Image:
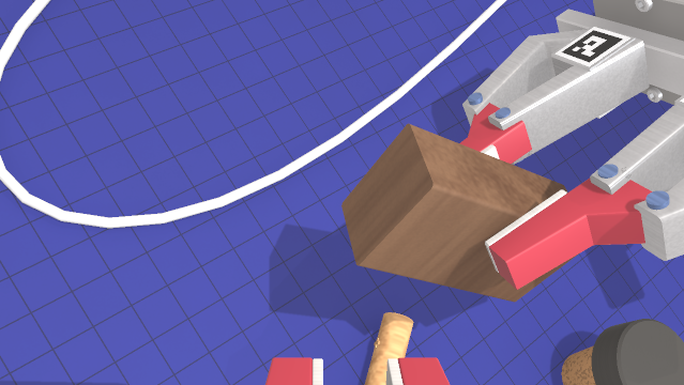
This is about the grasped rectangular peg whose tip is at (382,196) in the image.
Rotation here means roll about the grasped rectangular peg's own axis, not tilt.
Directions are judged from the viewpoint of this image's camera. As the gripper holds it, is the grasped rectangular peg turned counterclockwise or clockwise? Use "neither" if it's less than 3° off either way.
clockwise
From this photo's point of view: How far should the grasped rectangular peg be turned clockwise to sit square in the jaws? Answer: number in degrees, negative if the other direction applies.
-21.4
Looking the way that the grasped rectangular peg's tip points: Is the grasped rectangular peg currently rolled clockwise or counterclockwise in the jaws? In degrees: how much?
21.4° counterclockwise
